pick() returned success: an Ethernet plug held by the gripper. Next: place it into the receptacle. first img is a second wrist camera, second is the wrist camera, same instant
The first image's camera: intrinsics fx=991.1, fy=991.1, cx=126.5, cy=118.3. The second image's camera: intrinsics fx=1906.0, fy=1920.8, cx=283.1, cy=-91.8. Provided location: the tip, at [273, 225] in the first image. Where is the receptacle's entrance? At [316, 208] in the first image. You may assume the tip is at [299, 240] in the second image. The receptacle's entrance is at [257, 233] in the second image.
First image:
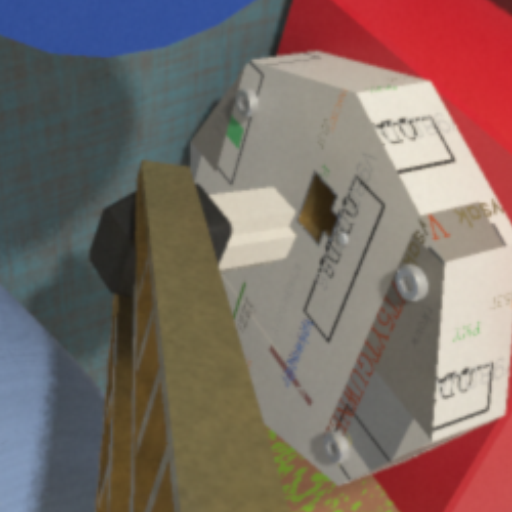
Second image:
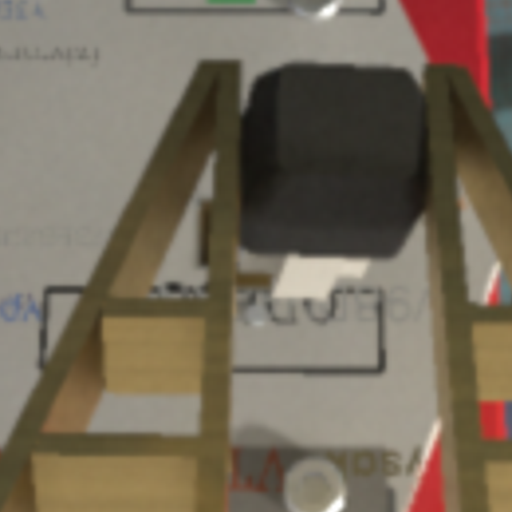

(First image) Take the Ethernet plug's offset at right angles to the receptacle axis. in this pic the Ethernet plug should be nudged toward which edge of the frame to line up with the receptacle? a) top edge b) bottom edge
a
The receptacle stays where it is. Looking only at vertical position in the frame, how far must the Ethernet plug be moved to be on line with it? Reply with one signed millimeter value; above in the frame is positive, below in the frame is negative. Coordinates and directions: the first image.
+1.2 mm
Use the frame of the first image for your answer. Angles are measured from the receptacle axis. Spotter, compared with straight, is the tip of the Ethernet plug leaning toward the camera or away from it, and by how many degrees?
Away from the camera, 6°
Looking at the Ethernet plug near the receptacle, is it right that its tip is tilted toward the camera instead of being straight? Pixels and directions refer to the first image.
No
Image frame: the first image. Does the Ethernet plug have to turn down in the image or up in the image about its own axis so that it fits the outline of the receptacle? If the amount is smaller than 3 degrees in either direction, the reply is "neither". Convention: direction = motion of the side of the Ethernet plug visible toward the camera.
neither
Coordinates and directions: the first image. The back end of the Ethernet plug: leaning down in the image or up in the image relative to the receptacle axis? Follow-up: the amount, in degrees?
up, 3 degrees
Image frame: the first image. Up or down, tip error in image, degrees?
Down 3°
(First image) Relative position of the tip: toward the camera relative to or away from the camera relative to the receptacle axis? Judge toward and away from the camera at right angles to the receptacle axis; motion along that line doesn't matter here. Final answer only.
toward
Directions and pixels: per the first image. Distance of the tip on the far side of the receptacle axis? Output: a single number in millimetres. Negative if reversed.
-7.0
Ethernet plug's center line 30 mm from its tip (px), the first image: [124, 248]
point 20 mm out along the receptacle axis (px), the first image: [225, 228]
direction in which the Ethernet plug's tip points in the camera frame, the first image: [0.85, -0.06, 0.53]
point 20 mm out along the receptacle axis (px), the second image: [252, 162]
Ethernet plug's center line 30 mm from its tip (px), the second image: [343, 131]
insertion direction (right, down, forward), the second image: [0.01, 0.48, 0.88]
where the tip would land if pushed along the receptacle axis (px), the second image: [300, 287]
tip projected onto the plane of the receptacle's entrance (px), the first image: [341, 210]
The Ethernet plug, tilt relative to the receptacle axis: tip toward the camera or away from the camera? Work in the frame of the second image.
away
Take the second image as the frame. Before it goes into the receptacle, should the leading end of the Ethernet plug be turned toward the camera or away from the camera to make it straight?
toward
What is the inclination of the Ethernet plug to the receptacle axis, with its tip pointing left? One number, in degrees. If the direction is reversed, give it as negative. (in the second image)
7
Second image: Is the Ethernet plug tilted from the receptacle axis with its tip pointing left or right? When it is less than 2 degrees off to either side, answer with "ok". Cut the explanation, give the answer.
left
